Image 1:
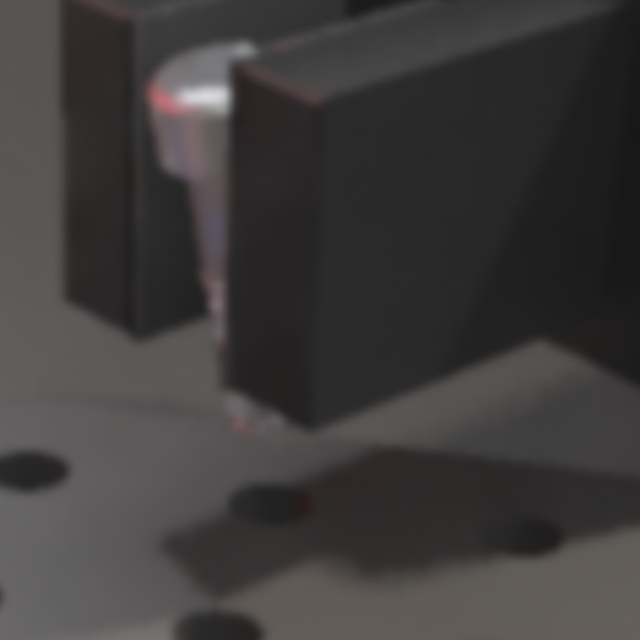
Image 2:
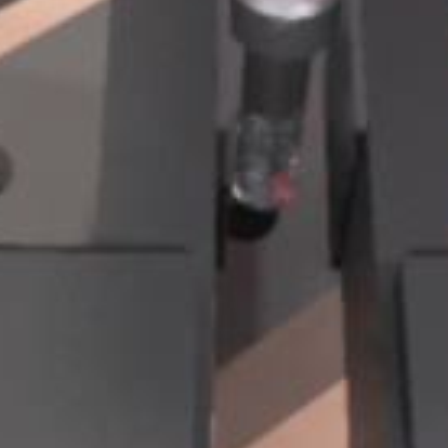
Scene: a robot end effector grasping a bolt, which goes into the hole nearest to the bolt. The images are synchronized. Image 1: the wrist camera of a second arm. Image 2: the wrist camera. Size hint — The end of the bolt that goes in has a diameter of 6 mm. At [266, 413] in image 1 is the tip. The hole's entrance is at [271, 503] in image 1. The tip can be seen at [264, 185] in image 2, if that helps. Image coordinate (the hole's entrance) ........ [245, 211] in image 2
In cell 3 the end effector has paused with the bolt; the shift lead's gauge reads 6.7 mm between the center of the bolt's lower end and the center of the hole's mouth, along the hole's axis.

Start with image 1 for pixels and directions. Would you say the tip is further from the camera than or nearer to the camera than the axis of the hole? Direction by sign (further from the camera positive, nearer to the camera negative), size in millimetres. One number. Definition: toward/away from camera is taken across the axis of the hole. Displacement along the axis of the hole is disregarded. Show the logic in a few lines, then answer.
Image 1: tip at [266, 413], hole at [271, 503]
Image 2: tip at [264, 185], hole at [245, 211]
Let g be the gap along the axis, d the offset away from image 1's camera, and s the offset to the right in image 1
s ≈ -0.6 mm
In image 1 it looks 6.6 mm out along the axis: 0.87 g + 0.49 d = 6.6
In image 2 it looks 2.5 mm out along the axis: 0.45 g - 0.59 d - 0.67 s = 2.5
Solving: g = 6.7 mm, d = 1.6 mm
=> 1.6
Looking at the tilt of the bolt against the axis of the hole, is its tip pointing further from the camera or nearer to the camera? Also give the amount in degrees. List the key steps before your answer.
If it were straight, the bolt would be seen about 62° from end-on
It's seen about 57° from end-on
Its upper end leans 62 - 57 = 5° nearer to the camera, so its tip points further from the camera
=> Further, 5 degrees
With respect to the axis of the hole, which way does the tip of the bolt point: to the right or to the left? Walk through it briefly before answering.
Tip at [266, 413]
20 mm back along its center line: [230, 169]
If it were straight, that would be at [276, 155]
The difference has a component of 45.2 px to the left
At about 14.44 px/mm, that's 45.2 / 14.44 = 3.1 mm
Its upper end leans asin(3.1 / 20) = 9° that way, so its tip points to the right
=> Right
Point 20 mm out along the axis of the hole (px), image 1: [281, 254]
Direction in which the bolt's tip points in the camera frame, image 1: [0.11, 0.74, 0.67]
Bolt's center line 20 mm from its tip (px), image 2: [280, 34]
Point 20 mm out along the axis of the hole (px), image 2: [250, 104]
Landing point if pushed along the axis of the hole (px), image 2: [261, 218]
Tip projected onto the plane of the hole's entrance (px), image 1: [263, 492]
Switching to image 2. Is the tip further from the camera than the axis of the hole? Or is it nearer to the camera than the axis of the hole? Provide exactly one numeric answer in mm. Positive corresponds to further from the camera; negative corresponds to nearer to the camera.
-0.6
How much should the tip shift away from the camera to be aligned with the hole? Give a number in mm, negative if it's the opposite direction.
0.6
